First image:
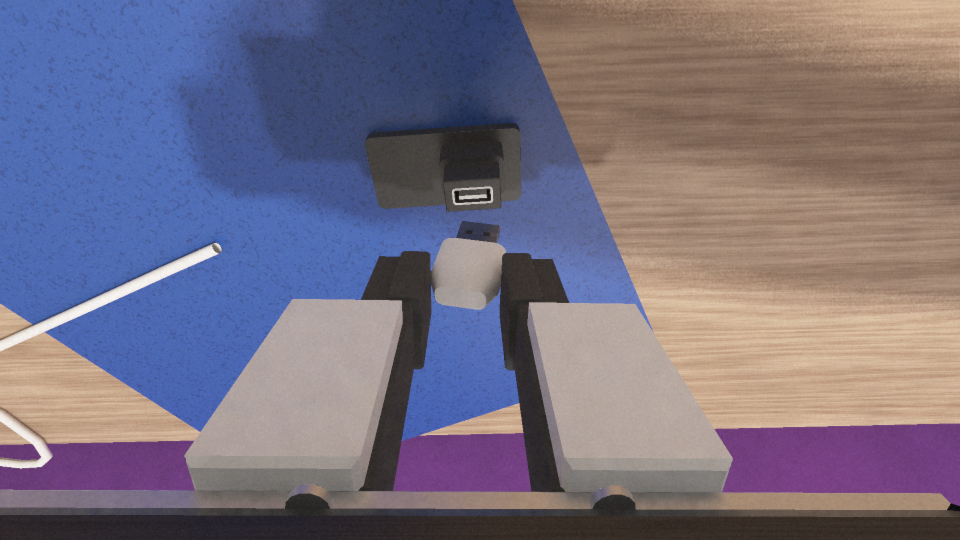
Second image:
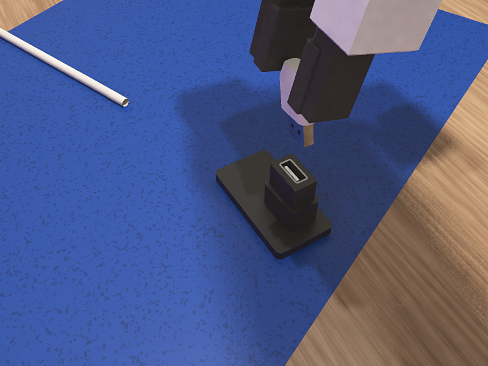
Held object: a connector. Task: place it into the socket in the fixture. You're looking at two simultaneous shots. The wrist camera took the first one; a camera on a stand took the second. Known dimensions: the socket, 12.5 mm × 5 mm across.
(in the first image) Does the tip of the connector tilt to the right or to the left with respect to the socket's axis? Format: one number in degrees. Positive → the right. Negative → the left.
+10.4

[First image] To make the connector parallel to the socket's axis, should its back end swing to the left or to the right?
Right
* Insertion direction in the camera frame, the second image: [0.00, 0.66, 0.75]

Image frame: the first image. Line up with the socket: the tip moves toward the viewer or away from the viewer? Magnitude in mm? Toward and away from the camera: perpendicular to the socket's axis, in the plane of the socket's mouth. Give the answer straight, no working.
Away, 0.5 mm
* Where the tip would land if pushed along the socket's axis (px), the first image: (479,194)
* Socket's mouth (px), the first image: (472,195)
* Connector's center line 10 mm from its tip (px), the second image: (300,117)

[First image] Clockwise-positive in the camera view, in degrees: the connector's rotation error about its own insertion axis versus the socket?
5.5°

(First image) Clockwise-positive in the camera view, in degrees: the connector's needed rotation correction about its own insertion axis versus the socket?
-5.5°
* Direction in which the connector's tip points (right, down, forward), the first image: [0.17, -0.63, 0.76]
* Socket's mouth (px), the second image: (293,171)
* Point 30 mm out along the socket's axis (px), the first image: (473,246)

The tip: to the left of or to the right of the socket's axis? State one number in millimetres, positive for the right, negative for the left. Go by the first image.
+2.4

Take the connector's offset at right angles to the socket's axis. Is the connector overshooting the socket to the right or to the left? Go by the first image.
right
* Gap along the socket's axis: 21.1 mm
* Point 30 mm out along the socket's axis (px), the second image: (298,119)
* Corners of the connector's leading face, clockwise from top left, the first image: (461,220), (500,224), (499,236), (461,232)
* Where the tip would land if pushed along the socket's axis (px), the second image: (297,174)
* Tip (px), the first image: (480,228)
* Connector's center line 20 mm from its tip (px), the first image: (468,268)
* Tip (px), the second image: (301,138)

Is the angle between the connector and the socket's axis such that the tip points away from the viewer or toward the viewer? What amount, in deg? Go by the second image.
Toward, 8.1 degrees

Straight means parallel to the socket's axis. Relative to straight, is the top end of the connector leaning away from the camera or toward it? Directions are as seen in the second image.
It leans 8.1 degrees away from the camera.
